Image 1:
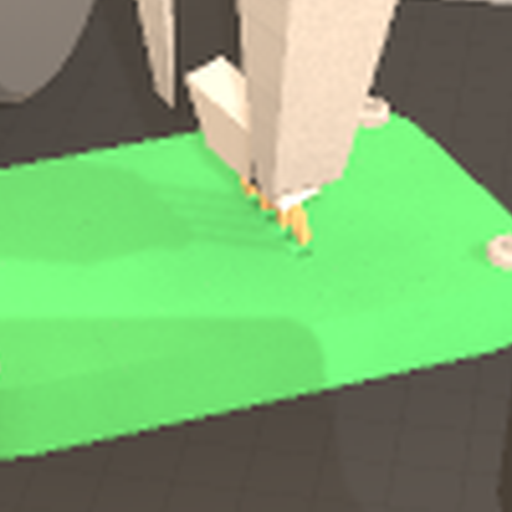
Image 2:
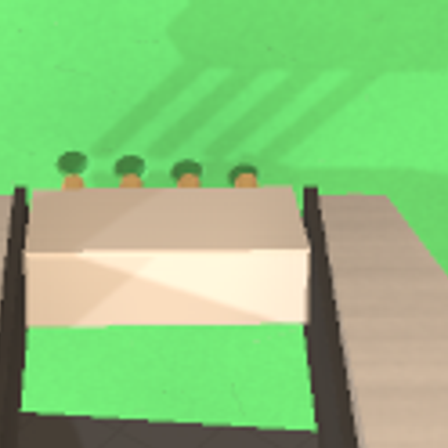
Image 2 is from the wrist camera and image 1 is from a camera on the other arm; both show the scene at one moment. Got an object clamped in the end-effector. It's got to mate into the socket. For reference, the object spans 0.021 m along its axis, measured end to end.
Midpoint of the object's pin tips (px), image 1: (277, 214)
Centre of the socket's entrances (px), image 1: (277, 226)
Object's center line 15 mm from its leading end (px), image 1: (250, 129)
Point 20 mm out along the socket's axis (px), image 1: (278, 98)
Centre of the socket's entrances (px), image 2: (159, 171)
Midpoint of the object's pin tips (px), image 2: (160, 184)
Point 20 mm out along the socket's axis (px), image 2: (162, 331)
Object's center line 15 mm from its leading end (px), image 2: (165, 257)
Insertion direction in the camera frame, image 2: [-0.01, -0.53, 0.85]
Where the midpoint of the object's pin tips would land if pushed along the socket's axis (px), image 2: (159, 171)
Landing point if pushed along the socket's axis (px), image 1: (277, 226)
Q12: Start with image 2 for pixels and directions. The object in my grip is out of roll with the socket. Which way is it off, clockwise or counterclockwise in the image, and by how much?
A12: Counterclockwise, by 6°.
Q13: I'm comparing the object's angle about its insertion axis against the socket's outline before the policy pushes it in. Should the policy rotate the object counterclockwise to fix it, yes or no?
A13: No.
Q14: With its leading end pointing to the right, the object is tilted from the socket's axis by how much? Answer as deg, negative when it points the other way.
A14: -1
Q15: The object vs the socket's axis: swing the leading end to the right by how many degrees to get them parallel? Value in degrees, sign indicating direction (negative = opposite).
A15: 1
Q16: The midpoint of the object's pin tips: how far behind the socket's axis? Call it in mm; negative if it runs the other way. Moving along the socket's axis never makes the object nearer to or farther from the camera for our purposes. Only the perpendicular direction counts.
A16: 0.0
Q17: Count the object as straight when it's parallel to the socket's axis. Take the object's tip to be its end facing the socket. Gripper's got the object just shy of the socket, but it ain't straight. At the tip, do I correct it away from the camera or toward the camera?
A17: Toward
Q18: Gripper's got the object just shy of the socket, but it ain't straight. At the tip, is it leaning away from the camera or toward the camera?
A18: Away
